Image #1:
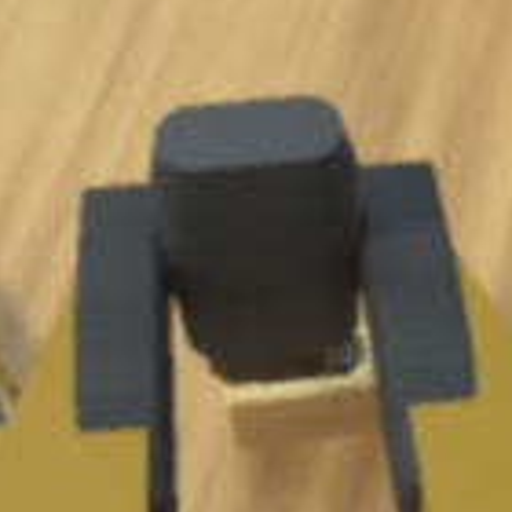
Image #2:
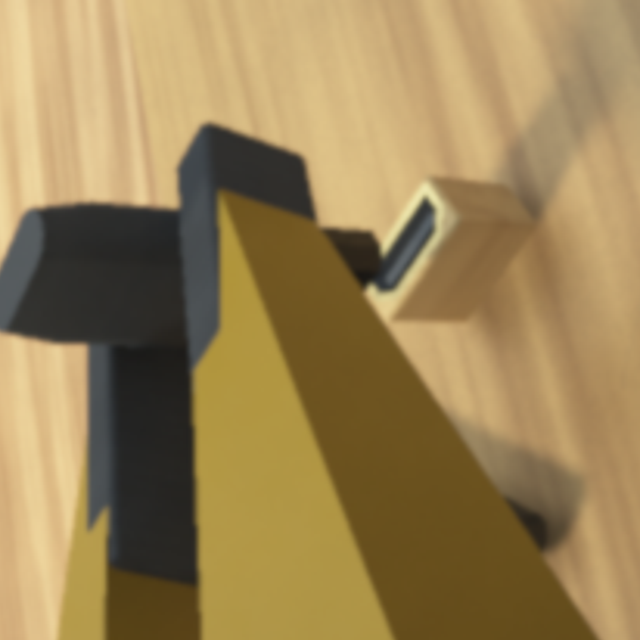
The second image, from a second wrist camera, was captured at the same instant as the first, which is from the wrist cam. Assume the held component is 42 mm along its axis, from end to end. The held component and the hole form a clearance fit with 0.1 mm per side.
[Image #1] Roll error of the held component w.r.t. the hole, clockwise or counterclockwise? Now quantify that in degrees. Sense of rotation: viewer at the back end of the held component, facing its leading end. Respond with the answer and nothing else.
2° clockwise
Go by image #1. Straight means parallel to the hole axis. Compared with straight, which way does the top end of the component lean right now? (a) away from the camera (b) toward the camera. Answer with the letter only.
a
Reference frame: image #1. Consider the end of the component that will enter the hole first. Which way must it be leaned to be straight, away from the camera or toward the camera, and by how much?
Away from the camera, 2°
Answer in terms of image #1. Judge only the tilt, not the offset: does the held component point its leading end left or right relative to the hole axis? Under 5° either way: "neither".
neither
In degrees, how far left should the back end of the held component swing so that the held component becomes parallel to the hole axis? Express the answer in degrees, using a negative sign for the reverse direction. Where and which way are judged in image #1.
-1
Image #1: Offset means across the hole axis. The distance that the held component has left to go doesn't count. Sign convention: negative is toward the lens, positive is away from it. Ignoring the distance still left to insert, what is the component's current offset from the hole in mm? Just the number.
-4.0
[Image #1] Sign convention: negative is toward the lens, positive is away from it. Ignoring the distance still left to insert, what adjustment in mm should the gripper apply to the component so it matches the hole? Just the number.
4.0
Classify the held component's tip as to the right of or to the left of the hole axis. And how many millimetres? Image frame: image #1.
2.6 mm left
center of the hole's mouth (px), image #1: x=302, y=361
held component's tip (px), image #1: x=277, y=363
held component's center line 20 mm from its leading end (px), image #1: x=265, y=269
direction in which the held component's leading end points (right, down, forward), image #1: [-0.02, 0.53, 0.85]
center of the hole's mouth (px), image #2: x=405, y=249
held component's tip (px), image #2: x=353, y=287
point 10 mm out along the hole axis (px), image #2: x=343, y=245
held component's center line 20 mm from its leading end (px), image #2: x=206, y=280
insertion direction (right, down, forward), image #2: [0.77, 0.06, 0.63]
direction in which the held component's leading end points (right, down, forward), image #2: [0.79, 0.07, 0.60]
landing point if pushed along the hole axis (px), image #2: x=409, y=288
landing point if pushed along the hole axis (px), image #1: x=279, y=396
